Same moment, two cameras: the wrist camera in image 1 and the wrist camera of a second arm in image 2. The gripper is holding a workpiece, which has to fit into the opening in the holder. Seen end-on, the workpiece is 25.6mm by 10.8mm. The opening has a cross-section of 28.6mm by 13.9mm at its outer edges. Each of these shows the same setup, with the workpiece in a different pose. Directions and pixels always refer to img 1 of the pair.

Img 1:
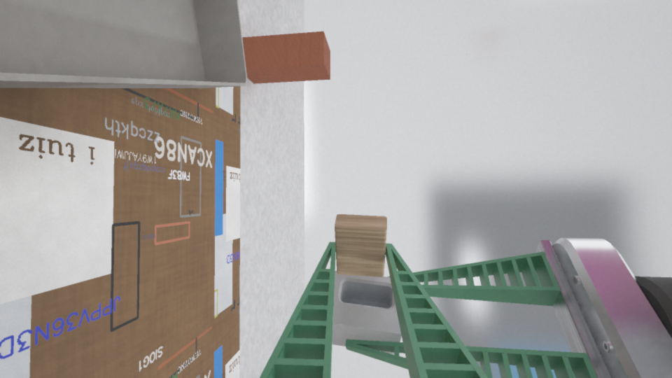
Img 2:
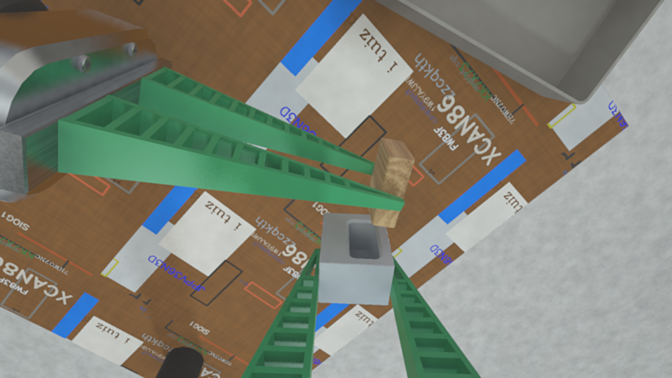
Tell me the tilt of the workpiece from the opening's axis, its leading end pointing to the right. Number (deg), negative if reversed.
+3
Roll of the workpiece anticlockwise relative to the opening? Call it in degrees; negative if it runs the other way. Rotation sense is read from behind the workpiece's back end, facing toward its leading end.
+2
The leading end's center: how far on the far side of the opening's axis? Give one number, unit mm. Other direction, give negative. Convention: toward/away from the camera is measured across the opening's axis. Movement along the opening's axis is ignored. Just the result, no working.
+7.2
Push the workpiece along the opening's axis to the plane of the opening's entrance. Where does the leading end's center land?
[359, 280]

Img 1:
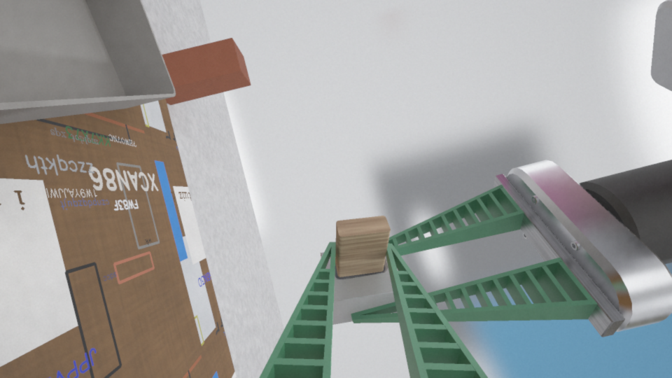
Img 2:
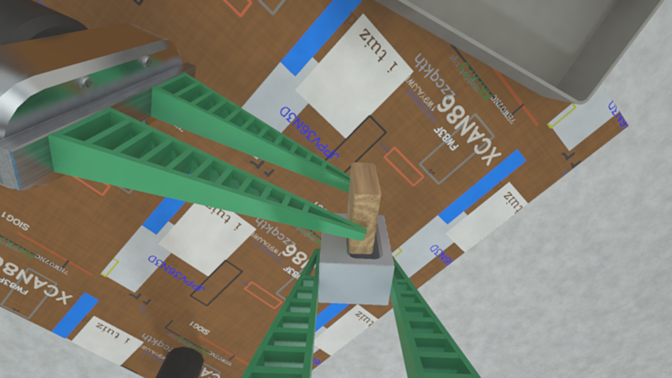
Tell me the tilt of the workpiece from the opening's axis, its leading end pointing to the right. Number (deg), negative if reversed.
-5
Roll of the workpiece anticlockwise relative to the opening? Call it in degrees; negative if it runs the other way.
+2
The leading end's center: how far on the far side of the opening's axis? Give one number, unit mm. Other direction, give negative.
-2.3
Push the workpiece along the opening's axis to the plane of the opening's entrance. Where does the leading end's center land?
[359, 267]
